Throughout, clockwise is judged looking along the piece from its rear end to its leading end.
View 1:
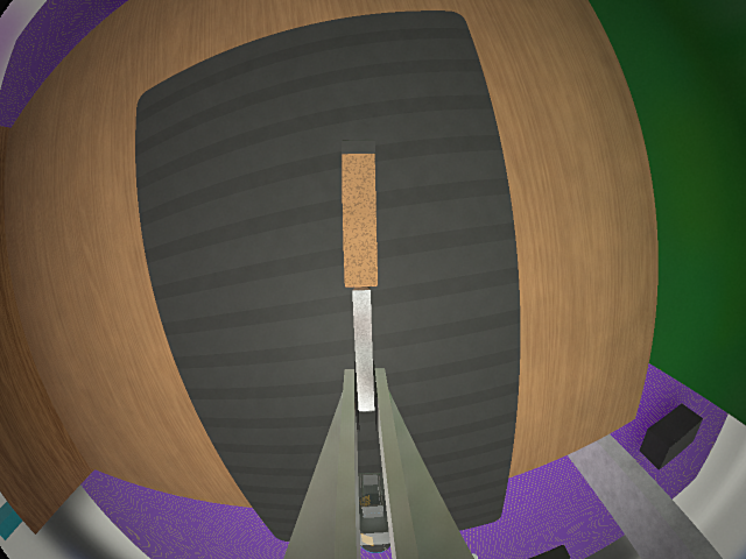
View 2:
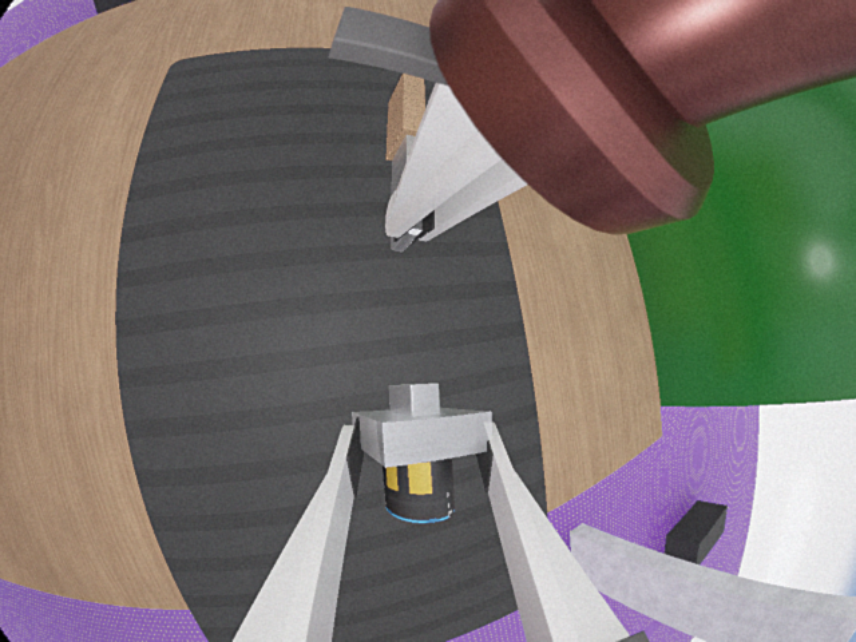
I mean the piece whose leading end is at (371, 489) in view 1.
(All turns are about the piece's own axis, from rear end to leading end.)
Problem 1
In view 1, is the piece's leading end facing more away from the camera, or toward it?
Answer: Toward
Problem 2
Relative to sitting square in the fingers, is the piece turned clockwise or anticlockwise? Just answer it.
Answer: Clockwise
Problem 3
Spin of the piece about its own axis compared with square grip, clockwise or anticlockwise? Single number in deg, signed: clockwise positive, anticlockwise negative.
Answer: 22
